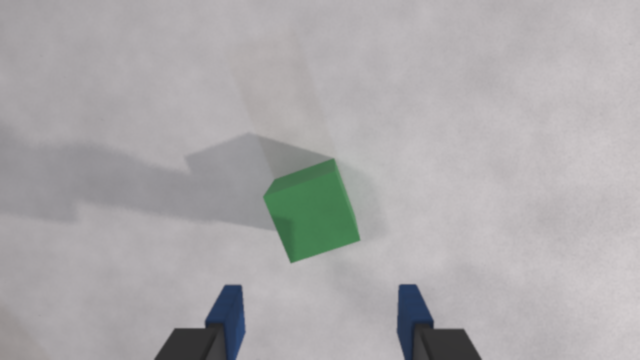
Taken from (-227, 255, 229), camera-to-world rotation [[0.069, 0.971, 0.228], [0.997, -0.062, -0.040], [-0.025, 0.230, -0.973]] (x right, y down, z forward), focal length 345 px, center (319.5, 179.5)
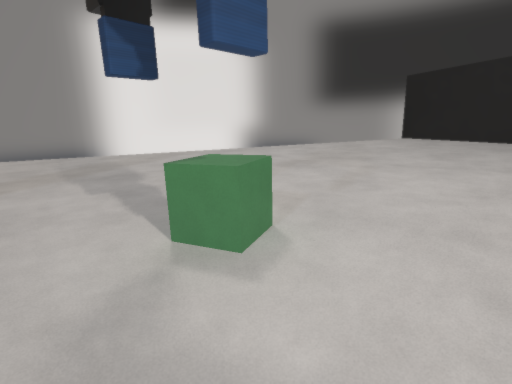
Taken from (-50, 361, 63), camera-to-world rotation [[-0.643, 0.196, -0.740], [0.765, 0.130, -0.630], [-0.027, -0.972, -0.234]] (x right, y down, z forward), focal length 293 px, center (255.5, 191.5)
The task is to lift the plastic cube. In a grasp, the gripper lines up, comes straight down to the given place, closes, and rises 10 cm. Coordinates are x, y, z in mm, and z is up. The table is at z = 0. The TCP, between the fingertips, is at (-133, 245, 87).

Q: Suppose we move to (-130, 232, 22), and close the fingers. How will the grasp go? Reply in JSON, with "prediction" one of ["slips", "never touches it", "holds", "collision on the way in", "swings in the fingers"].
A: {"prediction": "slips"}

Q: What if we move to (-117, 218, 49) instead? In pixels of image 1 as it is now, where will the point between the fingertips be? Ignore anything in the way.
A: (278, 295)

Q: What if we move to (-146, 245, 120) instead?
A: (315, 329)

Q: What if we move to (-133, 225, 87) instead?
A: (278, 311)

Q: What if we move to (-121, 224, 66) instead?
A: (283, 306)

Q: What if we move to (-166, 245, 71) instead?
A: (316, 229)

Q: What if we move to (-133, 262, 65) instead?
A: (353, 282)
